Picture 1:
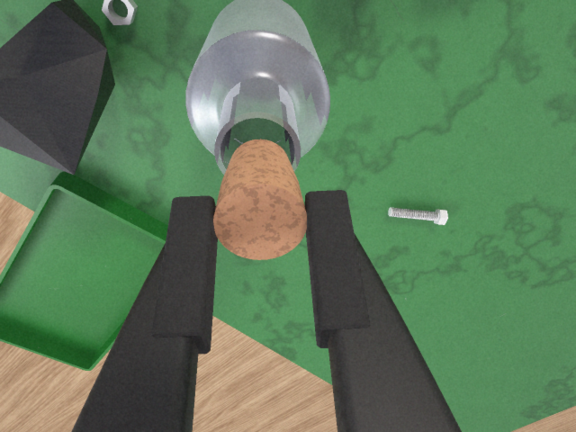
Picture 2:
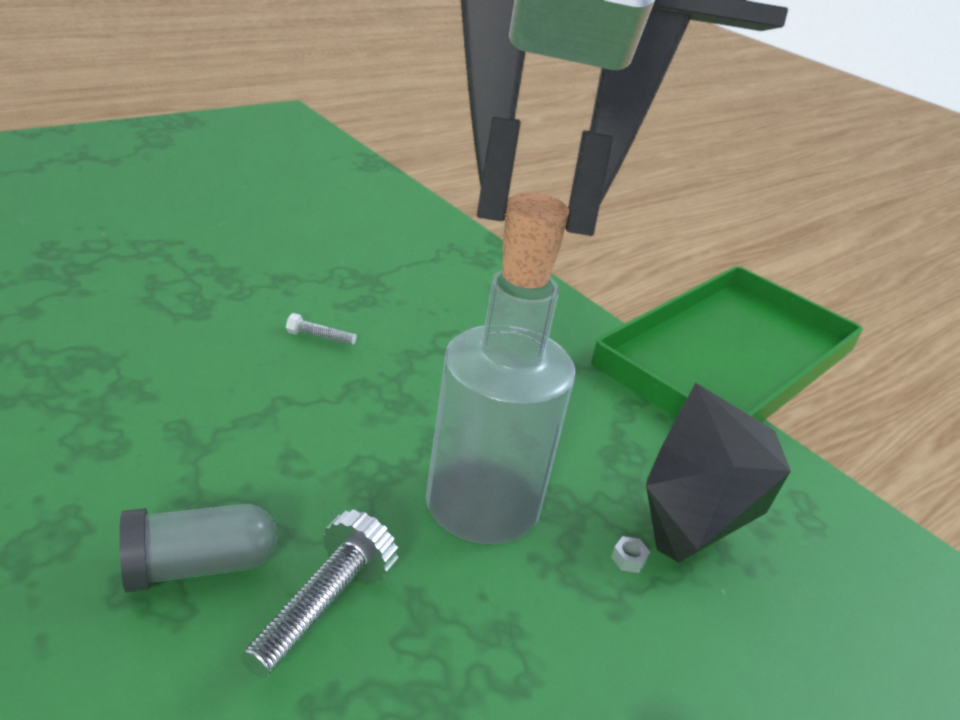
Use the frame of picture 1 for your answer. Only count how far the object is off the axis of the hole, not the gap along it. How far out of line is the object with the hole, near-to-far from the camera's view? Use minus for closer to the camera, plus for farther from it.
+3 mm
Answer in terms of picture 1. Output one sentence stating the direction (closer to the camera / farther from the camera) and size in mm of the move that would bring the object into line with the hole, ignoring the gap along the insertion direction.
Move it 3 mm closer to the camera.
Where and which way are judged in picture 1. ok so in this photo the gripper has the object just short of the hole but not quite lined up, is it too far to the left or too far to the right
too far to the right
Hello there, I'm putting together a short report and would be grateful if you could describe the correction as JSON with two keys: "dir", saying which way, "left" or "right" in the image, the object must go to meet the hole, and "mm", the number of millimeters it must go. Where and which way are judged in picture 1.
{"dir": "left", "mm": 1}
